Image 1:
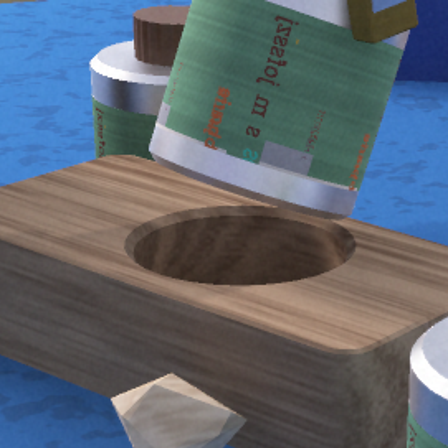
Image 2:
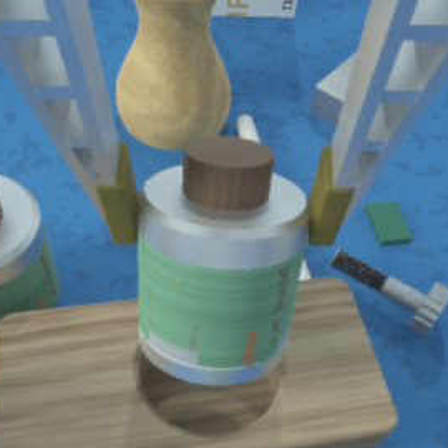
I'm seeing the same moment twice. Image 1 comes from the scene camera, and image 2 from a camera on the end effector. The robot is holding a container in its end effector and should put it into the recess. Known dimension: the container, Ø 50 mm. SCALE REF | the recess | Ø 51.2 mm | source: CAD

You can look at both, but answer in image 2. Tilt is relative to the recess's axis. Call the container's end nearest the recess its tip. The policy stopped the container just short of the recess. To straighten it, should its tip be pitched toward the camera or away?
Its tip should be pitched away from the camera.

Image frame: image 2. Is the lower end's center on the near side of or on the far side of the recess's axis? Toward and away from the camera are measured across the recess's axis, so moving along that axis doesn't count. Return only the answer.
Far side

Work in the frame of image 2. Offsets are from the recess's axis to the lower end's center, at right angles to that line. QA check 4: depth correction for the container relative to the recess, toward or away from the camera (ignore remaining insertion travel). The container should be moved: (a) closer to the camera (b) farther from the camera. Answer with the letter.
a

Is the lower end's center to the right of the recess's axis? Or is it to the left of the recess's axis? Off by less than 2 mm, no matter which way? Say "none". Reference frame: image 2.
none
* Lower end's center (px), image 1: (249, 189)
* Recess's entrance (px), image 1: (241, 242)
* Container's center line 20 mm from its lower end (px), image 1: (273, 108)
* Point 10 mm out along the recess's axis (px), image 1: (240, 203)
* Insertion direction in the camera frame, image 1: [-0.05, 0.90, 0.43]
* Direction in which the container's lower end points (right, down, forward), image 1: [-0.32, 0.93, 0.16]
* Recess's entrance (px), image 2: (210, 365)
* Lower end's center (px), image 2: (212, 340)
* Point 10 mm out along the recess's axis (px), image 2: (212, 351)
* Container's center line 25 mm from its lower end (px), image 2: (218, 277)
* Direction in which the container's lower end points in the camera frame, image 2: [-0.07, 0.80, 0.60]
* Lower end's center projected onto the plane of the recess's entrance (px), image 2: (210, 358)
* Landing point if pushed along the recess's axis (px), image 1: (250, 240)

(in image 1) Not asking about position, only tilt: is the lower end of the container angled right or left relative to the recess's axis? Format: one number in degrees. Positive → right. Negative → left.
-18

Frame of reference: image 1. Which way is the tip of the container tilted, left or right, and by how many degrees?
Left, 18 degrees
